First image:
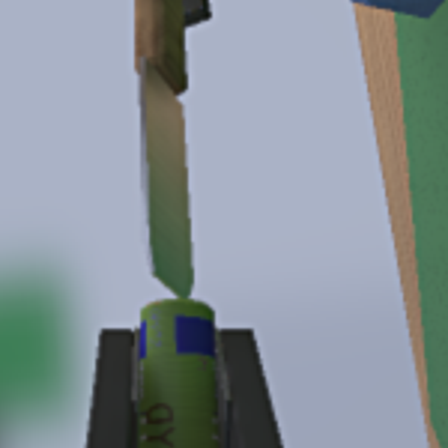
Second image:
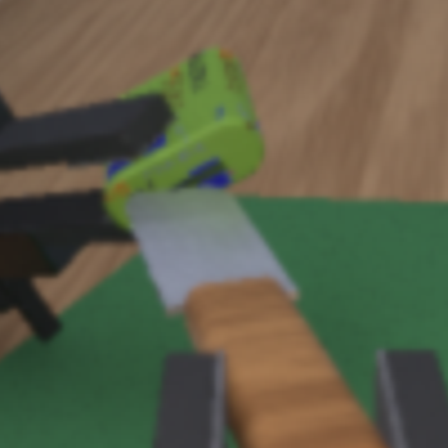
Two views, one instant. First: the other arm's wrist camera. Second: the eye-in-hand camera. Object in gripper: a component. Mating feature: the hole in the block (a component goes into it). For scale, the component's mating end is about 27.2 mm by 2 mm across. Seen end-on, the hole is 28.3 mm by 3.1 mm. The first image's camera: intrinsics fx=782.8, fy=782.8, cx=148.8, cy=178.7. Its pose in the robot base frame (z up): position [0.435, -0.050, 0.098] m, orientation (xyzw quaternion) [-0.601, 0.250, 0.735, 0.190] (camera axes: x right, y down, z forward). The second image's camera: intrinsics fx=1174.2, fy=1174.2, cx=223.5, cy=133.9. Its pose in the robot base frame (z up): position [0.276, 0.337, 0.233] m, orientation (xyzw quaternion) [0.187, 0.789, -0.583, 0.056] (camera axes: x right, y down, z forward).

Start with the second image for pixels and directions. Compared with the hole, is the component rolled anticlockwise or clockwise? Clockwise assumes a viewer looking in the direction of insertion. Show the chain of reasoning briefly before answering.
Across its tip, its midline runs from (134, 195) to (210, 188)
Matched to the hole, that would run from (140, 212) to (205, 171)
So it's rolled about 28° clockwise
=> Clockwise
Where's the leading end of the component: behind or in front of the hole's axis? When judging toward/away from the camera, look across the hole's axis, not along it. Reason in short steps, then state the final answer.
The second image: tip at (173, 191), hole at (178, 189)
The first image: tip at (170, 289), hole at (184, 319)
Let g be the gap along the axis, d the offset away from the second image's camera, and s the offset to the right in the second image
s ≈ -1.5 mm
In the second image it looks 0.5 mm out along the axis: 0.41 g + 0.91 d + 0.01 s = 0.5
In the first image it looks 7.9 mm out along the axis: 0.96 g + 0.1 d - 0.25 s = 7.9
Solving: g = 8.2 mm, d = -3.1 mm
=> In front
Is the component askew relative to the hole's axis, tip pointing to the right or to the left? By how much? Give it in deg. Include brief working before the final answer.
Tip at (173, 191)
50 mm back along its center line: (210, 262)
If it were straight, that would be at (181, 284)
The difference has a component of 31.4 px to the right
At about 4.53 px/mm, that's 31.4 / 4.53 = 6.9 mm
Its rear end leans asin(6.9 / 50) = 8° that way, so its tip points to the left
=> Left, 8 degrees
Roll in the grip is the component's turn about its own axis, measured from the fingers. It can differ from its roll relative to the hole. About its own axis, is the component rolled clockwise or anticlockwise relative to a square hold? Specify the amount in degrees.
Anticlockwise, 1 degree
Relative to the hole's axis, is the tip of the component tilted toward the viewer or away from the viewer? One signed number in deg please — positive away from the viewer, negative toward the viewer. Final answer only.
5
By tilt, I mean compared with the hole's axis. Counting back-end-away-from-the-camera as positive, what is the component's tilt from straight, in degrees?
-5 degrees
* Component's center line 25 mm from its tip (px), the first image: (167, 209)
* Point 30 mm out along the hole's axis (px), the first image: (182, 212)
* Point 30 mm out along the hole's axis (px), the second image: (183, 239)
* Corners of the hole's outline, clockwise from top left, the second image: (130, 209), (221, 159), (227, 169), (136, 218)
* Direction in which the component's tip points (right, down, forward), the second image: [-0.21, -0.27, 0.94]
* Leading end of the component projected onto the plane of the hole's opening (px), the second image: (172, 179)
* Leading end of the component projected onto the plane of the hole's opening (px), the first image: (170, 319)
